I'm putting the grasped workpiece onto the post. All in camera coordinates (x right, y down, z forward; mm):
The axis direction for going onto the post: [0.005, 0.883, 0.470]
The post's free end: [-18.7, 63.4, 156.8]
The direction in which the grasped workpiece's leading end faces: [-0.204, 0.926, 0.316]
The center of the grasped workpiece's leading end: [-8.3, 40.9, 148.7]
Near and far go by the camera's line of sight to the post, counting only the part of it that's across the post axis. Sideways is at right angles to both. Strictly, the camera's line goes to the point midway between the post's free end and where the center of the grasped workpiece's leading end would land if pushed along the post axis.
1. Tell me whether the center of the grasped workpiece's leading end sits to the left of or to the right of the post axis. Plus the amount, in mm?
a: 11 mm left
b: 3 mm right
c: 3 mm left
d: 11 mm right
d

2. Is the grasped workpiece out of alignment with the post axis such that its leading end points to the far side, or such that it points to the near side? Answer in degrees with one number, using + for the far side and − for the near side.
-7.6

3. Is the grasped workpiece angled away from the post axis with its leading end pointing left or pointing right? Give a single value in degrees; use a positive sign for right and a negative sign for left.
-13.1
